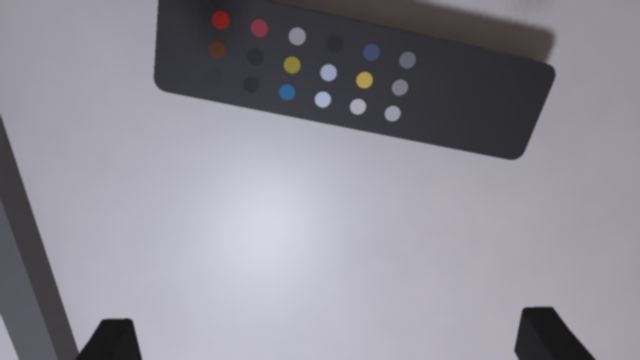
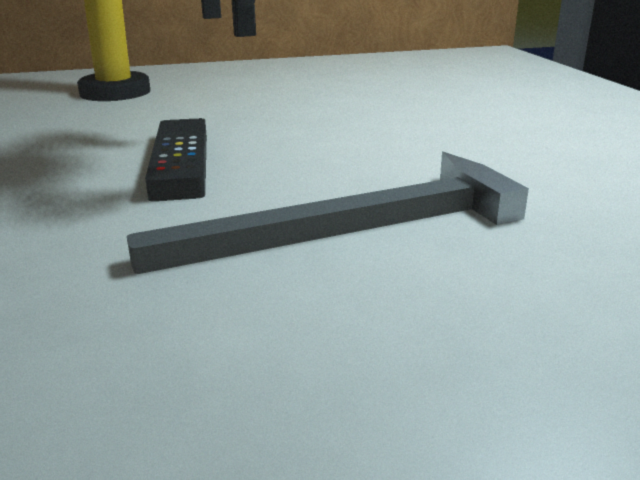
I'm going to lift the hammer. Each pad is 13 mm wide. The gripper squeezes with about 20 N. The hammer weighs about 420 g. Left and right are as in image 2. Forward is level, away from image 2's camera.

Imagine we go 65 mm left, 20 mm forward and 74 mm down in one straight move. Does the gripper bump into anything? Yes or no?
No
